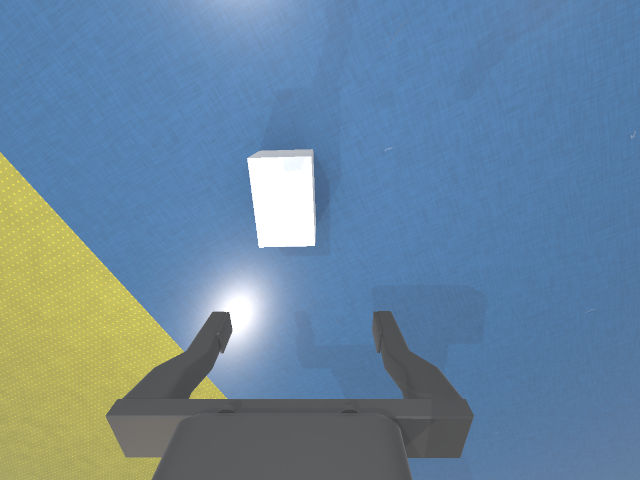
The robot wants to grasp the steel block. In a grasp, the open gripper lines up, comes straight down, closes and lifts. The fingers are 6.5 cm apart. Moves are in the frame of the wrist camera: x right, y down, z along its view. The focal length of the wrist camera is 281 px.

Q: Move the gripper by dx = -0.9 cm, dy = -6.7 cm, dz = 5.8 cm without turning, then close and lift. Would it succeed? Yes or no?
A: Yes
